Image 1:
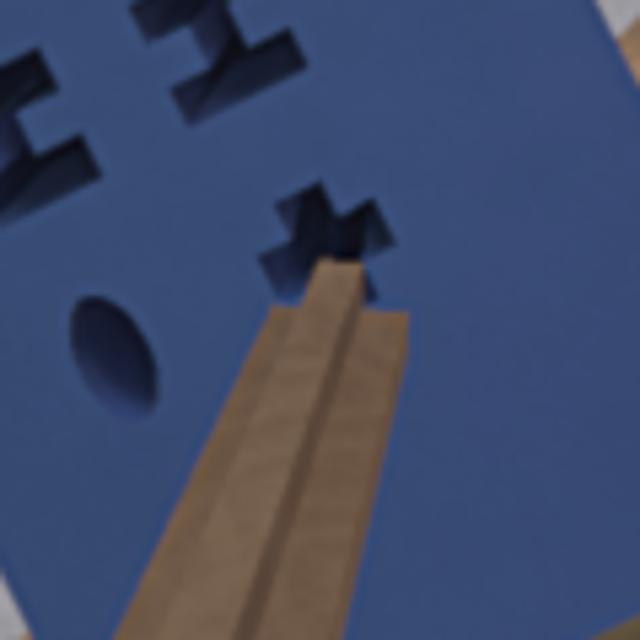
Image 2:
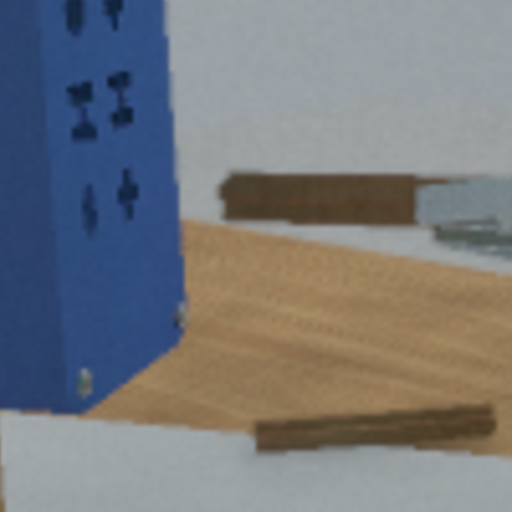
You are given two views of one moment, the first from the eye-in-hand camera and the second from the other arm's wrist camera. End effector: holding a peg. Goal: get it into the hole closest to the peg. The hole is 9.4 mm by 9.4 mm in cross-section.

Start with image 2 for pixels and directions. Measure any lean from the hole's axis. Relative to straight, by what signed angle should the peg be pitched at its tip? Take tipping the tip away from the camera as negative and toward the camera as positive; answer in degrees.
+5°

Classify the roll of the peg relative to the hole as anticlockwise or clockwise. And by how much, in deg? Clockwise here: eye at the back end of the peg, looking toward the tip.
28° clockwise

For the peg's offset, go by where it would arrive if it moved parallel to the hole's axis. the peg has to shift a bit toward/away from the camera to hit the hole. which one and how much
toward, 1.8 mm

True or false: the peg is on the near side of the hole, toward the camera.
False
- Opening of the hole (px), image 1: (326, 250)
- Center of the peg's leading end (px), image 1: (340, 330)
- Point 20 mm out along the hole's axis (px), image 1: (308, 344)
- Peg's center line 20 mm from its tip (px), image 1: (288, 478)
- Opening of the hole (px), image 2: (127, 194)
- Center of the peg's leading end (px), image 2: (227, 197)
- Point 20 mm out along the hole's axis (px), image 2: (235, 195)
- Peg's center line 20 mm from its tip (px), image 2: (336, 199)
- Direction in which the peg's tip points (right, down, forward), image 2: [-0.85, 0.02, 0.52]
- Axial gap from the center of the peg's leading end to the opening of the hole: 18.0 mm
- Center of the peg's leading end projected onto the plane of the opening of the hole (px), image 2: (131, 196)
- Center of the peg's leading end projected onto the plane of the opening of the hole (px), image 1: (352, 248)

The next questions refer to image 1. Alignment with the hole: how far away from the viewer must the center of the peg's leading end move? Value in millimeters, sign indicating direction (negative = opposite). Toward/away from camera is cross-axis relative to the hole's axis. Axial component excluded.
0.5

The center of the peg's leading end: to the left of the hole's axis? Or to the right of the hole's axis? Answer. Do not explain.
Right

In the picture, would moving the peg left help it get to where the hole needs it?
Yes

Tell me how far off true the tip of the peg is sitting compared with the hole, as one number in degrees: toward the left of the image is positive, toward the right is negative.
-4°

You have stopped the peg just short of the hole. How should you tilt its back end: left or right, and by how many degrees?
Right, 4°
